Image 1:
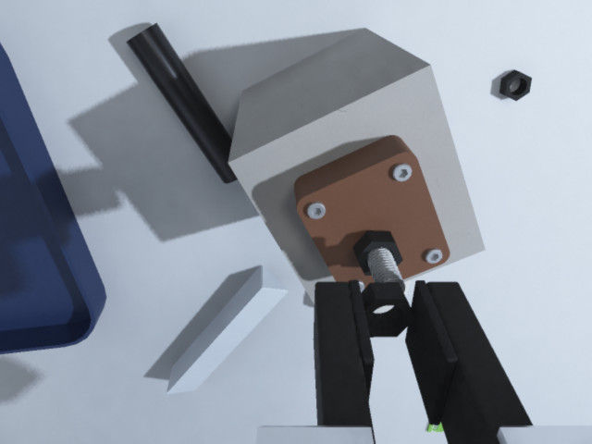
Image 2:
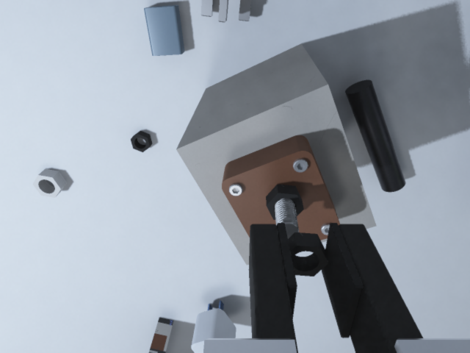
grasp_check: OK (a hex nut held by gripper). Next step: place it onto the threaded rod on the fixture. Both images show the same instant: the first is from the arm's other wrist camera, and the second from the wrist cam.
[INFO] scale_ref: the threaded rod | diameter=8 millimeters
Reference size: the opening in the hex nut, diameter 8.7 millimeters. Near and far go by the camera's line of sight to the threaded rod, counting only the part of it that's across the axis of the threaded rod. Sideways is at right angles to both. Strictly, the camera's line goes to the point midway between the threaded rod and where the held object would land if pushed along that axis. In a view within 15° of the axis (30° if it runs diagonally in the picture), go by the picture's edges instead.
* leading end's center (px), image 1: (380, 300)
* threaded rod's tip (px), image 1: (392, 290)
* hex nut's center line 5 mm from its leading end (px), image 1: (385, 313)
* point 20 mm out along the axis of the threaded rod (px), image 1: (413, 343)
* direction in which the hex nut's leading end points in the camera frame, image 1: [-0.06, -0.51, 0.86]
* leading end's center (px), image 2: (303, 247)
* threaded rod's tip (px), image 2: (287, 231)
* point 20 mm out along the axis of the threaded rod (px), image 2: (292, 274)
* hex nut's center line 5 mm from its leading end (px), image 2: (304, 257)
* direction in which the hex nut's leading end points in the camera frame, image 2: [0.06, -0.50, 0.86]
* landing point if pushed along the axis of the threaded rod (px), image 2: (301, 235)
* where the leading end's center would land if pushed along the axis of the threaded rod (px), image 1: (375, 286)
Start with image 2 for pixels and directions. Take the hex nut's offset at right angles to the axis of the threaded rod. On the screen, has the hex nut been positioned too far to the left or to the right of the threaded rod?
It has been positioned too far to the right.
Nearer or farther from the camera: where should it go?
nearer
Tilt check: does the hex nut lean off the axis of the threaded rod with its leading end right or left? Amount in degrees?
0 degrees
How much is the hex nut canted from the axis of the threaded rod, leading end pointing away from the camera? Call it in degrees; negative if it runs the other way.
0
